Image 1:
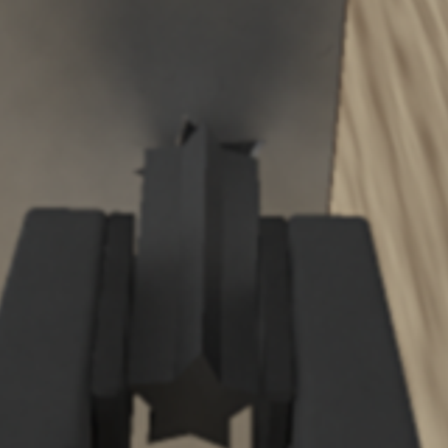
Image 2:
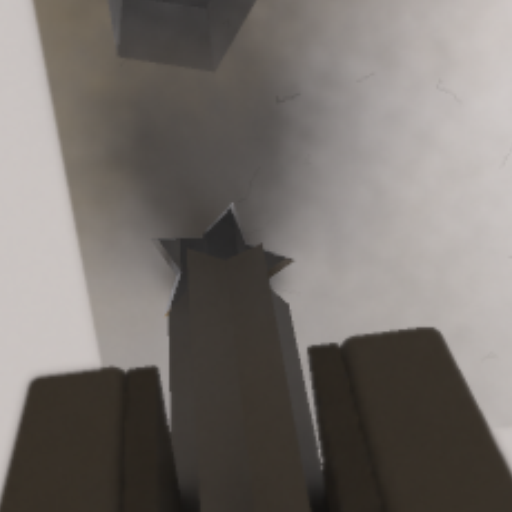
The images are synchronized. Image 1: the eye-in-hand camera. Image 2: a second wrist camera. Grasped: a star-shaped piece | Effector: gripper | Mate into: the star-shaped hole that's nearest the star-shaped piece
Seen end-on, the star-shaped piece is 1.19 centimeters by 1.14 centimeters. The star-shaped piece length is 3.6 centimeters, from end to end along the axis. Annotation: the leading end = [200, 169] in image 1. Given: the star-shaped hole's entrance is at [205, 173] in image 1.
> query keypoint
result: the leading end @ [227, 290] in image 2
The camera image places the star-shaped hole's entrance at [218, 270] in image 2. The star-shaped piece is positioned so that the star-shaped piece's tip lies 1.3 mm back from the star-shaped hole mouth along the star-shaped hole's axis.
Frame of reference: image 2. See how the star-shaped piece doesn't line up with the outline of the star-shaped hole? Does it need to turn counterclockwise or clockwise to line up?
counterclockwise

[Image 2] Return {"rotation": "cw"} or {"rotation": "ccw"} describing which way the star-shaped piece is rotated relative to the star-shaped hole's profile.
{"rotation": "cw"}

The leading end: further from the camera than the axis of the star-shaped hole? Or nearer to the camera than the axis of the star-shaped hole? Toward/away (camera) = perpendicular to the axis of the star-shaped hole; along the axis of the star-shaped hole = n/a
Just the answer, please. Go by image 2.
Further

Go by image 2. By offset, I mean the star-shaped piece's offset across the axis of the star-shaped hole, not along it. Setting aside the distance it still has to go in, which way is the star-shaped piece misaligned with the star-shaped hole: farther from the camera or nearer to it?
Farther

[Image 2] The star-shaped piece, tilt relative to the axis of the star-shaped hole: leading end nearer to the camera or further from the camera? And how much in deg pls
0.0°

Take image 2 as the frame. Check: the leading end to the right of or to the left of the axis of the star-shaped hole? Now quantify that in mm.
1 mm right

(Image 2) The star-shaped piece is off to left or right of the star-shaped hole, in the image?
Right
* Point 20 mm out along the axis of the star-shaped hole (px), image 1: [203, 292]
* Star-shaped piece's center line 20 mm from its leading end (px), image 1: [197, 289]
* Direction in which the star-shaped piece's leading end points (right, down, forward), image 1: [0.05, -0.61, 0.79]
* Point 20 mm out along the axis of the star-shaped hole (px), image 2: [235, 434]
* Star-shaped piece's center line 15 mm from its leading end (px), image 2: [240, 412]
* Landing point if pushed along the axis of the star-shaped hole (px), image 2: [226, 282]
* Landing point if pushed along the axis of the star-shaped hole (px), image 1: [200, 161]
